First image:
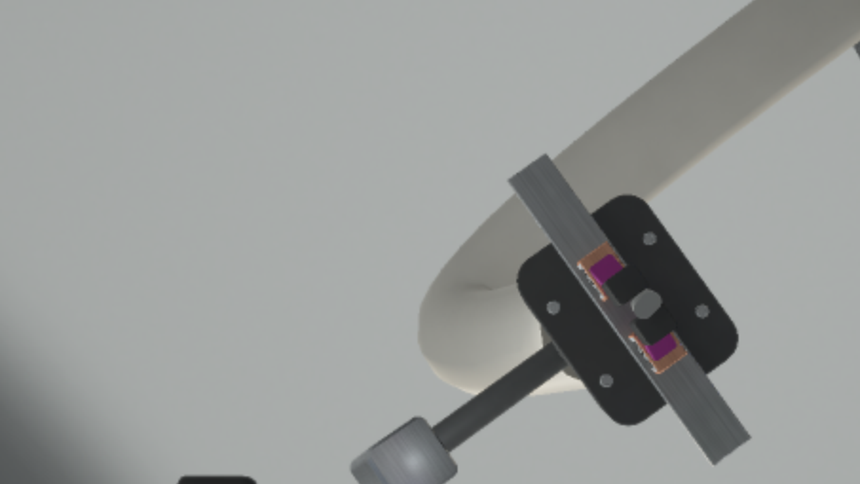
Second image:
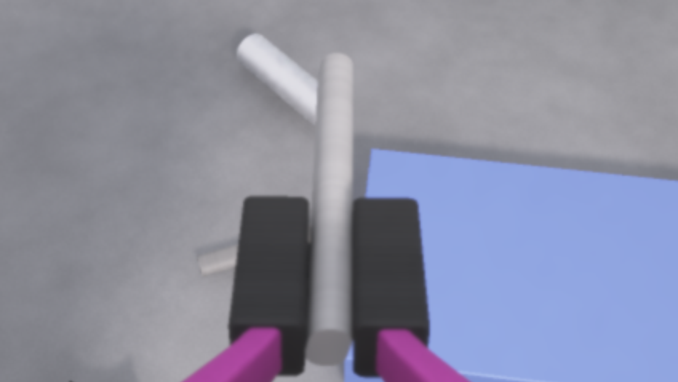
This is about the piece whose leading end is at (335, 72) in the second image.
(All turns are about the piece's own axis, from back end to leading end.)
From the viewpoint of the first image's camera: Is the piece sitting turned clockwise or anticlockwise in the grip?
Anticlockwise
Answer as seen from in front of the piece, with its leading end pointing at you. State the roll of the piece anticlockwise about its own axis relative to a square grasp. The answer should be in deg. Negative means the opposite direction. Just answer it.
10
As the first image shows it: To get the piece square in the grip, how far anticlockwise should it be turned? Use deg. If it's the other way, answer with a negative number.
-10
